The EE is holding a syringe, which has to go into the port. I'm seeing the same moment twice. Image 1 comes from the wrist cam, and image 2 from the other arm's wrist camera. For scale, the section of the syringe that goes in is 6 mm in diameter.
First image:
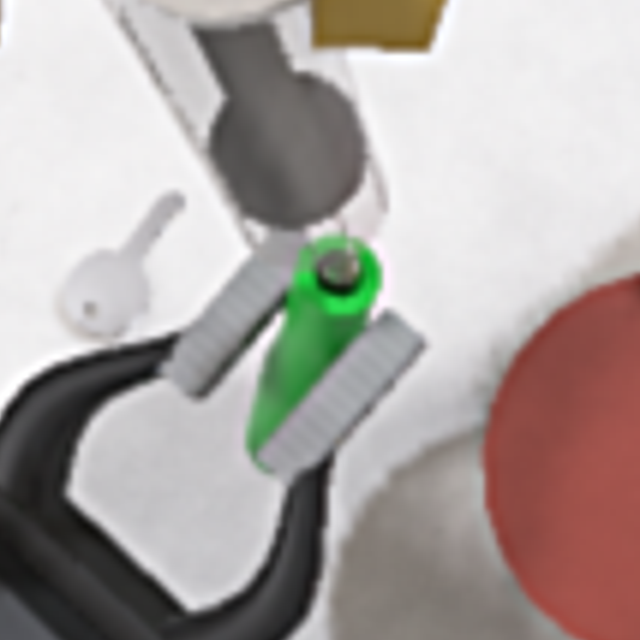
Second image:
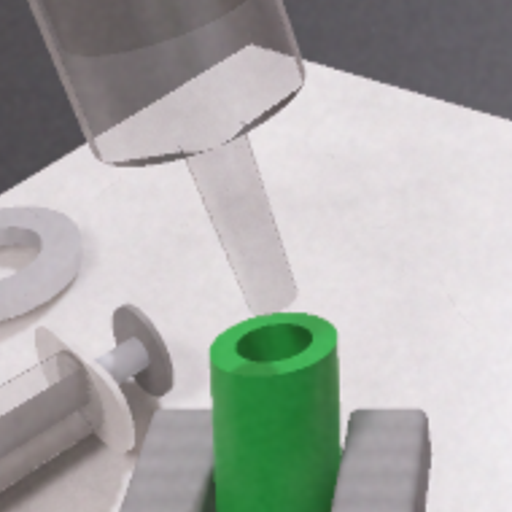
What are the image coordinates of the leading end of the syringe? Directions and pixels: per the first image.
(340, 267)

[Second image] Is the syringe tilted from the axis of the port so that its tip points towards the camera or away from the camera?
Away

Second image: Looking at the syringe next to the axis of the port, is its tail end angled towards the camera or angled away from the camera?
Towards

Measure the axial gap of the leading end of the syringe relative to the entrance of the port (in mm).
5.2 mm

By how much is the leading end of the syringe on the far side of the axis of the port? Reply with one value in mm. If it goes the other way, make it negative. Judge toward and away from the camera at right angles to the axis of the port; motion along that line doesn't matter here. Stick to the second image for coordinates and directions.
-1.4

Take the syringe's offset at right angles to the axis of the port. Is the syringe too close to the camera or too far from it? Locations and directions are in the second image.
Too close

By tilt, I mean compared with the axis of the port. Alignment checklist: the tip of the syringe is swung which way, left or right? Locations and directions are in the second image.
right

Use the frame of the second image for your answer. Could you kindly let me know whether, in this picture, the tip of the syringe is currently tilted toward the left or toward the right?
The tip is tilted toward the right.

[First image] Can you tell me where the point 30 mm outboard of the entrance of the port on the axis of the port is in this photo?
(371, 177)

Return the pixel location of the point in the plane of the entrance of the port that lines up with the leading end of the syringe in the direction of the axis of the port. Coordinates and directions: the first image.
(336, 281)

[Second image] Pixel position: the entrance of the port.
(274, 342)

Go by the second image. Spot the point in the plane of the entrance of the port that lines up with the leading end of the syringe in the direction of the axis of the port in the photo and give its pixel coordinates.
(275, 349)

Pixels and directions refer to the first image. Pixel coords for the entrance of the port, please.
(339, 273)

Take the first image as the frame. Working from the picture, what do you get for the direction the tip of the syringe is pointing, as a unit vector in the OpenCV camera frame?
[0.30, 0.26, 0.92]

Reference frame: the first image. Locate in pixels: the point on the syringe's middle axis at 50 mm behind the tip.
(259, 83)

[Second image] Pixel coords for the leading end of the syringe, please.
(273, 300)

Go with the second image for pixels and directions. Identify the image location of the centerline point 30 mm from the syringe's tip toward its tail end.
(171, 27)

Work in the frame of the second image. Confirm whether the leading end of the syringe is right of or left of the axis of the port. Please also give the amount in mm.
Right, 0.1 mm
